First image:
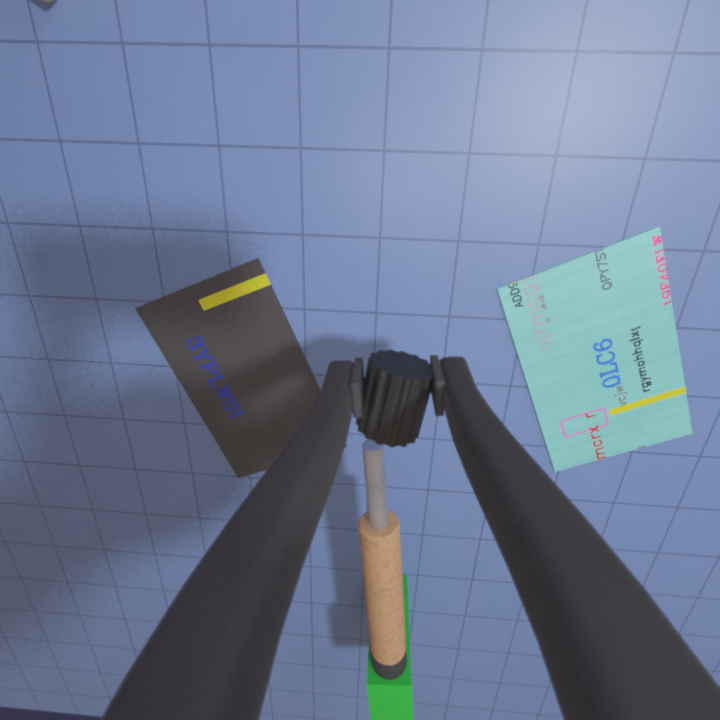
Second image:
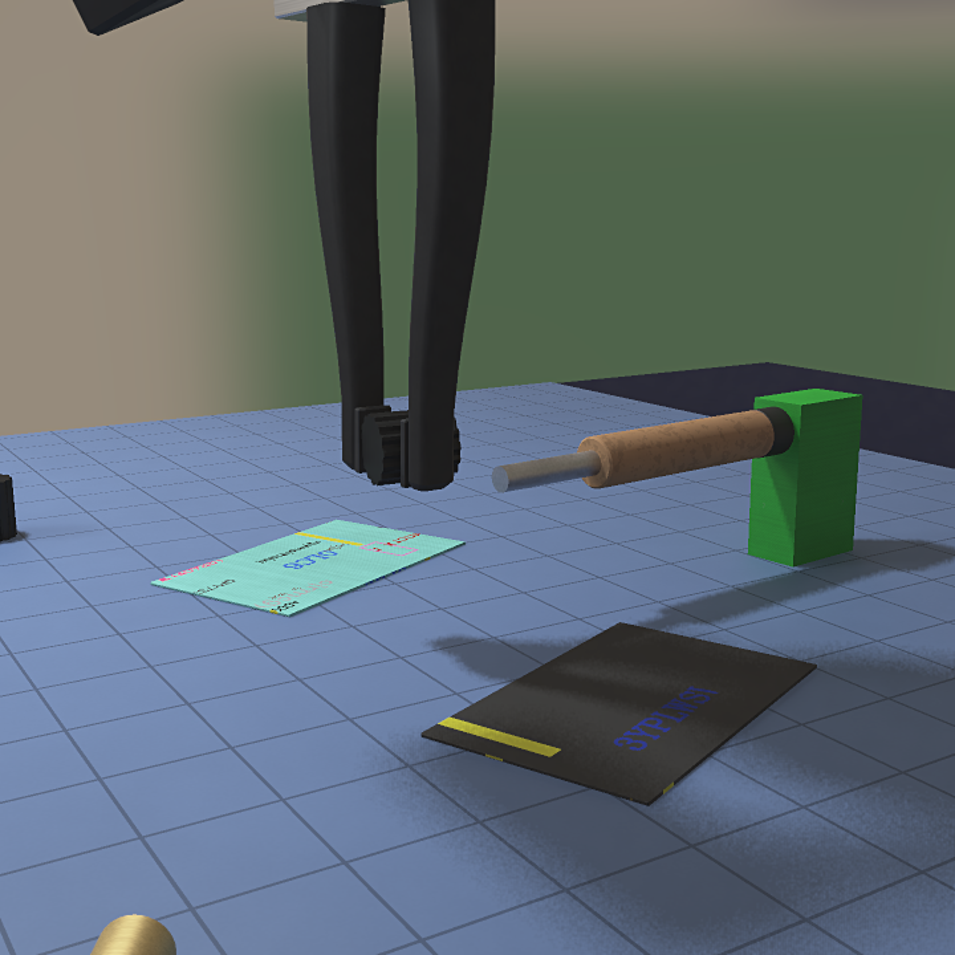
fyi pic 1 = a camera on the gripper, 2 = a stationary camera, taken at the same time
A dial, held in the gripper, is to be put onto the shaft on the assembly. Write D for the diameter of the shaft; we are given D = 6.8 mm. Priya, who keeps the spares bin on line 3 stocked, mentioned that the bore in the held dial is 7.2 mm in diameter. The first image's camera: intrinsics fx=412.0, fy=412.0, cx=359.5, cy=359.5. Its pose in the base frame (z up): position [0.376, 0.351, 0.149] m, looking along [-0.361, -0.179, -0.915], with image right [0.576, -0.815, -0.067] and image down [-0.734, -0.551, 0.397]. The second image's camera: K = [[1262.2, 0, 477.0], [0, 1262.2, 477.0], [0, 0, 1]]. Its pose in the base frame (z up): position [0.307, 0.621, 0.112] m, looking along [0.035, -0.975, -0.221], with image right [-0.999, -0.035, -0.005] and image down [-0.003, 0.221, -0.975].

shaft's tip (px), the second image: (500,479)
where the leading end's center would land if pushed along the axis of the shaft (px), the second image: (487,436)
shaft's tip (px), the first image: (372,444)
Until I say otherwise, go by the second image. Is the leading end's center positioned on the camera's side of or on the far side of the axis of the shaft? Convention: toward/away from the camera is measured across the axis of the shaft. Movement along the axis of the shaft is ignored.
far side
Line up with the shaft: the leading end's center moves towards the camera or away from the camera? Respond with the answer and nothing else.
towards
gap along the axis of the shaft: 12.6 mm
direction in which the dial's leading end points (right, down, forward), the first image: [-0.18, 0.90, 0.39]
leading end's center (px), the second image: (447,442)
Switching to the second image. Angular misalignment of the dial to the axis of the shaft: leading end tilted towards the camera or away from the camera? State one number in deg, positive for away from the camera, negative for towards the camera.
-14.1
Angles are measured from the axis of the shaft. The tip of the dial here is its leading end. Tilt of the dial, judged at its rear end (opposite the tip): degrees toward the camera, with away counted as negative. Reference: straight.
-14.1°
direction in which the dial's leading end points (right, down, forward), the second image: [0.92, -0.11, 0.38]
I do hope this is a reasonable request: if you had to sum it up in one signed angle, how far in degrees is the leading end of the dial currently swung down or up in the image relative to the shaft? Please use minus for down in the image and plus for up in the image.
-2.9°
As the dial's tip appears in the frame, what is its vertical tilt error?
Tip tilted down
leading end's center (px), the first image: (387,428)
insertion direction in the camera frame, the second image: [0.79, -0.14, 0.59]
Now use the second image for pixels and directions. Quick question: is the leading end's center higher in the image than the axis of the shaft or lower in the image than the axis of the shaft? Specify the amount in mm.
higher, 11.3 mm
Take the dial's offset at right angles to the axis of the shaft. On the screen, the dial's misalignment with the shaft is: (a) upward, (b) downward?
(a) upward
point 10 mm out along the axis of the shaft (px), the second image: (468,485)
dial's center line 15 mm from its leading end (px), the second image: (390,448)
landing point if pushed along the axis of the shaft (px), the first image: (389,465)
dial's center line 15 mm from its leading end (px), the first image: (398,380)
